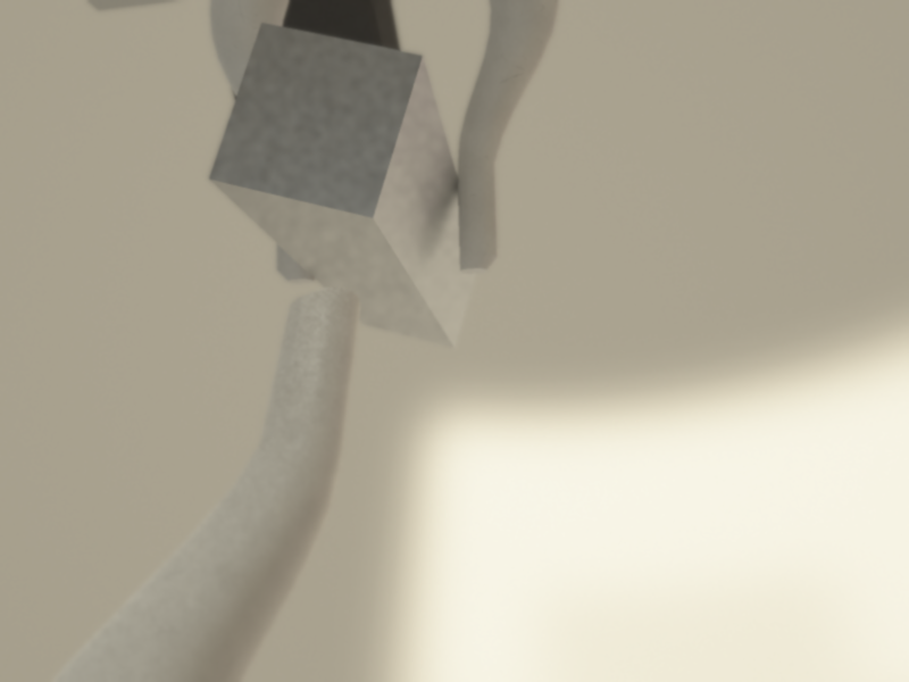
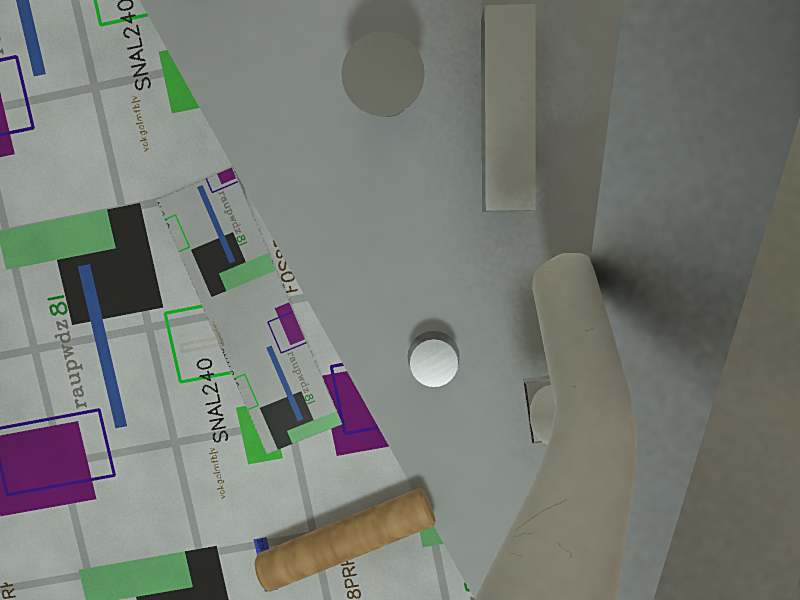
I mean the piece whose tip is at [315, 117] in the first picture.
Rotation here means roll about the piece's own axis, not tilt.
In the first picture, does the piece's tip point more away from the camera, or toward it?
Toward
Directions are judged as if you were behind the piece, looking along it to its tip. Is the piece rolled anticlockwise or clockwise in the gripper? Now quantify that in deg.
Anticlockwise, 17°
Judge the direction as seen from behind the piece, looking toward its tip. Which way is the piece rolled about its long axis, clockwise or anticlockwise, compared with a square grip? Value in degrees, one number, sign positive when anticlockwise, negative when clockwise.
17
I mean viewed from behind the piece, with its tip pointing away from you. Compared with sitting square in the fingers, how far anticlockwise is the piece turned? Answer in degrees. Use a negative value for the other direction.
17
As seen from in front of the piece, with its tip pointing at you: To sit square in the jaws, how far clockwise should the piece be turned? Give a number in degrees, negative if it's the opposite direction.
-17
